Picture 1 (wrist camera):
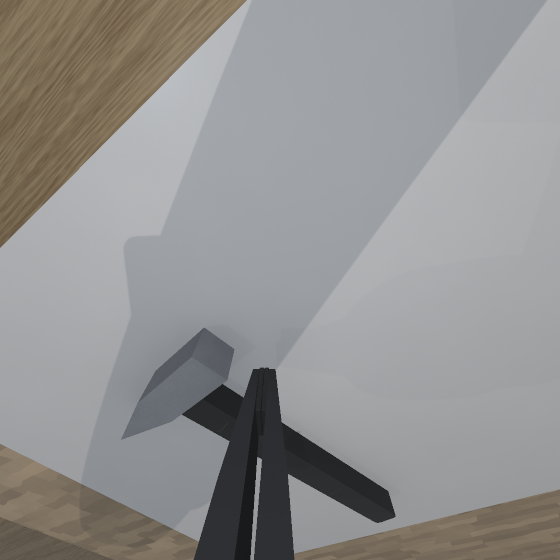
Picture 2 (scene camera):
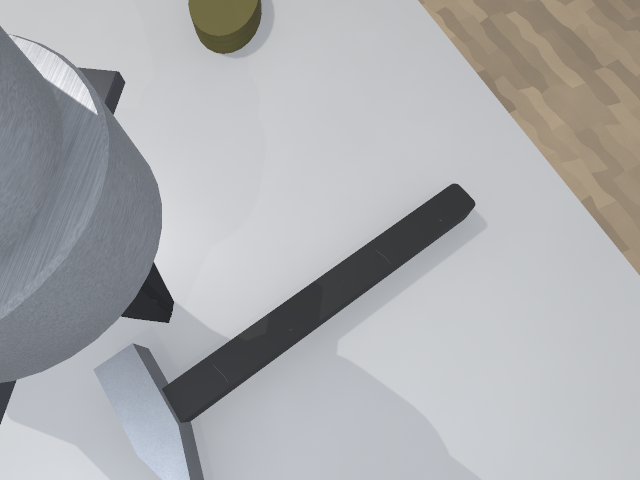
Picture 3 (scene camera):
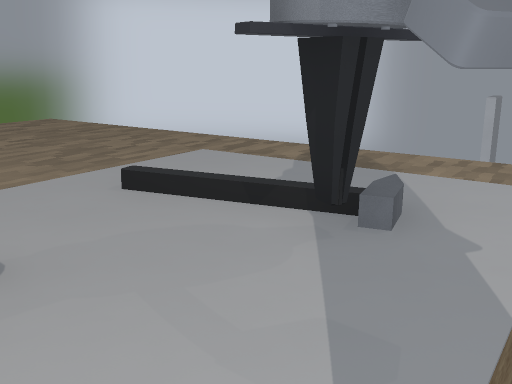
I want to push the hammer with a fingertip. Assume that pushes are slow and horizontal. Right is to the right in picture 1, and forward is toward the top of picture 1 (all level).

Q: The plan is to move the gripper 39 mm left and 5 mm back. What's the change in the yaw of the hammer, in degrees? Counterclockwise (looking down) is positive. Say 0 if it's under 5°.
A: 22
